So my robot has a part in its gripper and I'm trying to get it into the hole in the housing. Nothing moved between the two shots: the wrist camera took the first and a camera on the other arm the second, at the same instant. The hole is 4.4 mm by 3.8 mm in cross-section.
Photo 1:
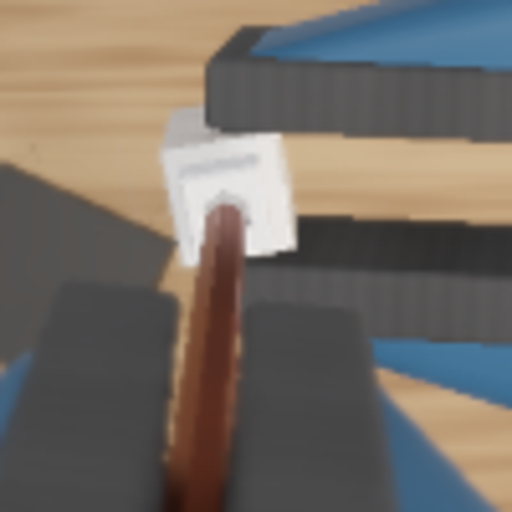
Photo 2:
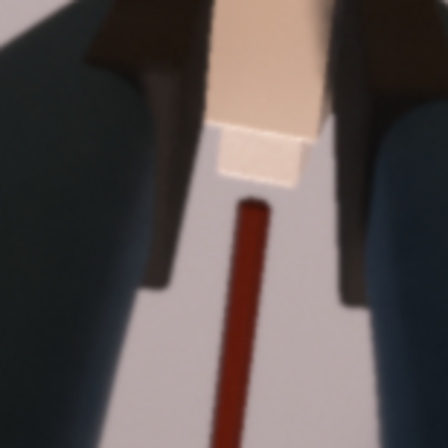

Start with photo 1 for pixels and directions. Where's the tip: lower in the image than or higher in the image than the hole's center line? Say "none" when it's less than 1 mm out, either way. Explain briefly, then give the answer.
Tip at [226, 221], hole at [226, 216]
Gap along the axis ≈ 3.5 mm
Pushed straight in, it lands at [227, 210]
Its miss has a component of 5.9 px toward the top of the picture
Scale that way ≈ 11.67 px/mm
Offset = 5.9 / 11.67 = 0.5 mm
Answer: none

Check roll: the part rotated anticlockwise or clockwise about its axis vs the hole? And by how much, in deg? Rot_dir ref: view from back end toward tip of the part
Hard to tell from this view: somewhere between 5 degrees clockwise and 24 degrees anticlockwise. A closer look or another angle would help.
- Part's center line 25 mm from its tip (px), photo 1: [216, 311]
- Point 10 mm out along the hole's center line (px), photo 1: [223, 248]
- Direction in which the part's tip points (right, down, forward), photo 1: [-0.04, -0.19, 0.98]
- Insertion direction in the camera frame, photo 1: [-0.04, -0.19, 0.98]
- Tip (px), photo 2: [254, 202]
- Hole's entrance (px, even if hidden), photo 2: [264, 169]
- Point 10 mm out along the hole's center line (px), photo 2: [253, 262]
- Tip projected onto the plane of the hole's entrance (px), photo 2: [258, 169]

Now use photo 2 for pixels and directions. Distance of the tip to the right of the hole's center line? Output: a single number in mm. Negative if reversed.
-0.5
